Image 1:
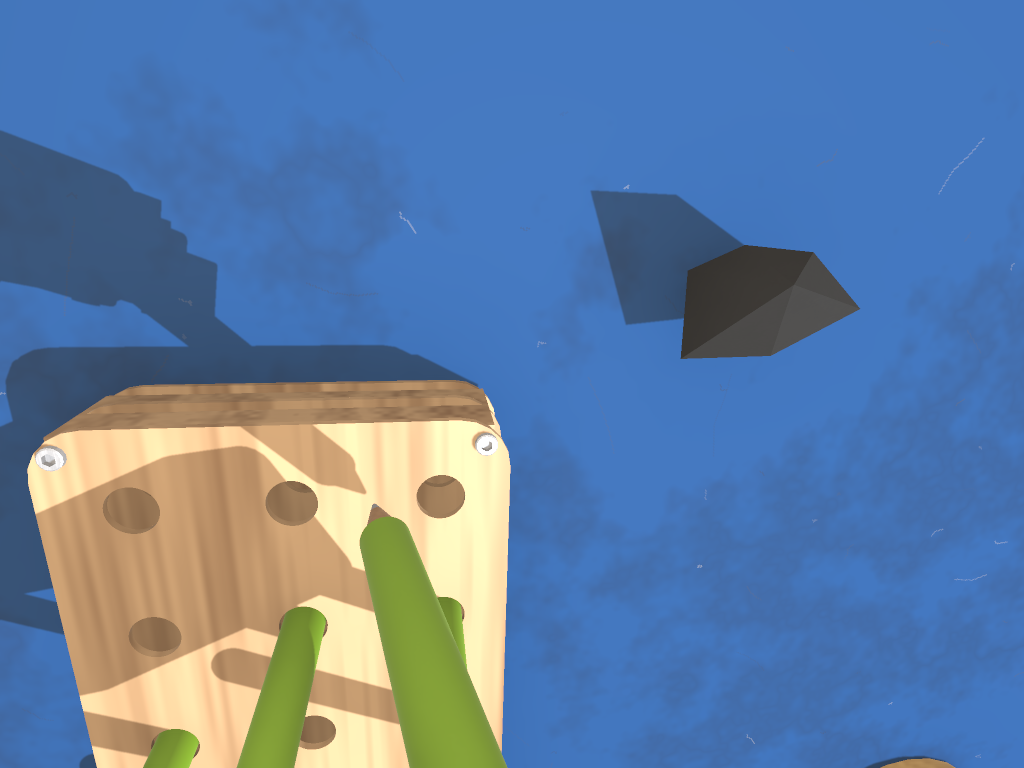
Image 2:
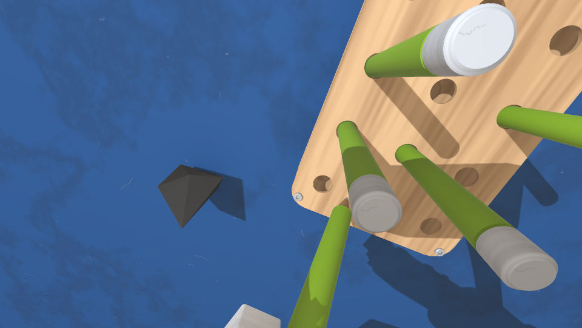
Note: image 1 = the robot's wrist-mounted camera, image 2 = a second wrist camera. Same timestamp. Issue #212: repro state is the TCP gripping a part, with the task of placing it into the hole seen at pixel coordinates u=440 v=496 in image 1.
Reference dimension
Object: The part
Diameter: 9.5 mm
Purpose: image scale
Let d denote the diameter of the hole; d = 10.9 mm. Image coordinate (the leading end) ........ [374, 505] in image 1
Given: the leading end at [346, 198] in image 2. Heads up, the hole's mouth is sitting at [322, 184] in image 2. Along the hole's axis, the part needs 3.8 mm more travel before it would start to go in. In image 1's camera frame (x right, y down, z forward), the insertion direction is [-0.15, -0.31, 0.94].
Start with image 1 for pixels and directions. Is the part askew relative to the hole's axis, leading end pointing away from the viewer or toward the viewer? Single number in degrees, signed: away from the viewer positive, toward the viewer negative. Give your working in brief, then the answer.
Leading end at [374, 505]
50 mm back along its center line: [420, 652]
If it were straight, that would be at [347, 691]
The difference has a component of 29.3 px toward the viewer
At about 5.99 px/mm, that's 29.3 / 5.99 = 4.9 mm
Its rear end leans asin(4.9 / 50) = 6° that way, so its leading end points away from the viewer
So: 6
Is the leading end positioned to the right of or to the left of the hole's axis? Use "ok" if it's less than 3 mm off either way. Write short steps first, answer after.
Leading end at [374, 505], hole at [440, 496]
Gap along the axis ≈ 3.8 mm
Pushed straight in, it lands at [375, 496]
Its miss has a component of 65.3 px to the left
Scale that way ≈ 4.59 px/mm
Offset = 65.3 / 4.59 = 14.2 mm
So: left
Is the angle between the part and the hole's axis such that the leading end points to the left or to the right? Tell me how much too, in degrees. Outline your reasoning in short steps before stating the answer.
Leading end at [374, 505]
50 mm back along its center line: [420, 652]
If it were straight, that would be at [347, 691]
The difference has a component of 72.1 px to the right
At about 7.57 px/mm, that's 72.1 / 7.57 = 9.5 mm
Its rear end leans asin(9.5 / 50) = 11° that way, so its leading end points to the left
So: left, 11 deg
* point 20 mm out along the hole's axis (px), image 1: [444, 547]
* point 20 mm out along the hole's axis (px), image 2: [321, 202]
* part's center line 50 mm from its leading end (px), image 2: [326, 265]
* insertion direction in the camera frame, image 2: [0.15, -0.34, 0.93]
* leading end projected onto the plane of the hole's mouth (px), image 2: [346, 194]
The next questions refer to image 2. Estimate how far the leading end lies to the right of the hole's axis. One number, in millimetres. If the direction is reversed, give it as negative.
12.4
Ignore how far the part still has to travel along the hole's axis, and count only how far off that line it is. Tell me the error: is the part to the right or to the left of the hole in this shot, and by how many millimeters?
To the right, 12.4 millimeters
